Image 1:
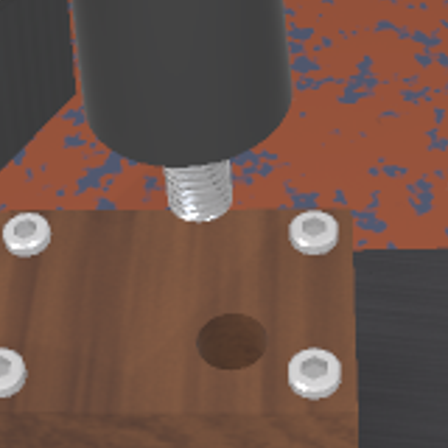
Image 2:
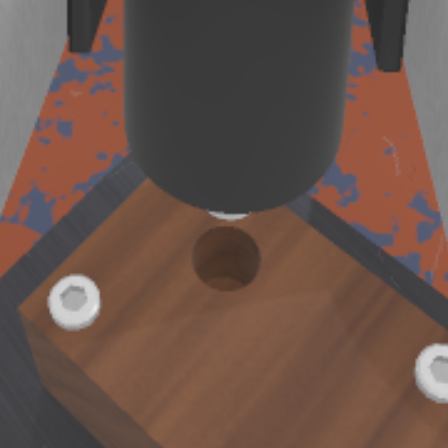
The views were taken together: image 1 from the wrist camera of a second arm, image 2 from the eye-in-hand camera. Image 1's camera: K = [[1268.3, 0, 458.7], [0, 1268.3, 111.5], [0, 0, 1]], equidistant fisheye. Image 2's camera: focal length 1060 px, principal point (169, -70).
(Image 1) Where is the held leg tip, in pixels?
(200, 199)
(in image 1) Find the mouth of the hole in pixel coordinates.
(232, 341)
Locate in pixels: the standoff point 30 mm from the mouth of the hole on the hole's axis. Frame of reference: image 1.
(212, 185)
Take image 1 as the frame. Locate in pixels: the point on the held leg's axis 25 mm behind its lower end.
(181, 38)
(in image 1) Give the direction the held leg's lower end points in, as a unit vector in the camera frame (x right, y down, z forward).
[-0.06, 0.73, 0.68]
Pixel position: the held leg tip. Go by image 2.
(229, 190)
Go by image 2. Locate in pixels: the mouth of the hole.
(226, 257)
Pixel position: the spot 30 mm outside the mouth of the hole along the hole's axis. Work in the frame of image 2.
(230, 146)
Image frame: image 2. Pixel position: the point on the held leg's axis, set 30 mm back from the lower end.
(235, 43)
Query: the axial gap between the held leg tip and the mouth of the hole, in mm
25.1 mm
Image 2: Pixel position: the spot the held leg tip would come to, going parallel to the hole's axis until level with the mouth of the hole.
(225, 279)
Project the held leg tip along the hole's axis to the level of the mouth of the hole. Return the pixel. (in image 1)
(218, 327)
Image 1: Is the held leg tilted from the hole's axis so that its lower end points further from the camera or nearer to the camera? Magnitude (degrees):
0.0°
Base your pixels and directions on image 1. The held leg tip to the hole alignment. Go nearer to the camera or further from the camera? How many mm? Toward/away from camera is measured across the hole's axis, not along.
nearer, 2.7 mm
